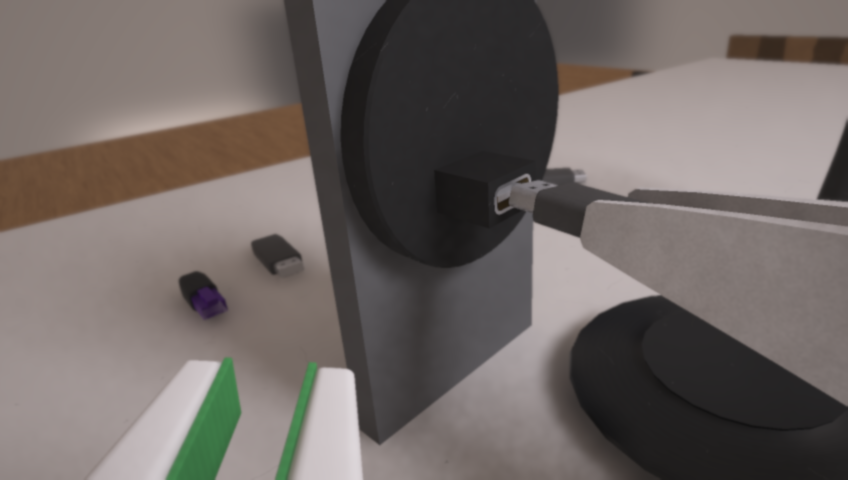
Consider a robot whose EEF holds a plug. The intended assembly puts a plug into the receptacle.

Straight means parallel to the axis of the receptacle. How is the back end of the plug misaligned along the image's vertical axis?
Tilted down
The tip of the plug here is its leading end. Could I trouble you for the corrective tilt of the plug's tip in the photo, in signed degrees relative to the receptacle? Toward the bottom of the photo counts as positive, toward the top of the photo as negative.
+3°
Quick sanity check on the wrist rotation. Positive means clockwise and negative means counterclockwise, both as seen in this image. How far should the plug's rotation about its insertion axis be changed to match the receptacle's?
-10°
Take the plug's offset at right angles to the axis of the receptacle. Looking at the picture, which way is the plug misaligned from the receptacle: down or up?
Up
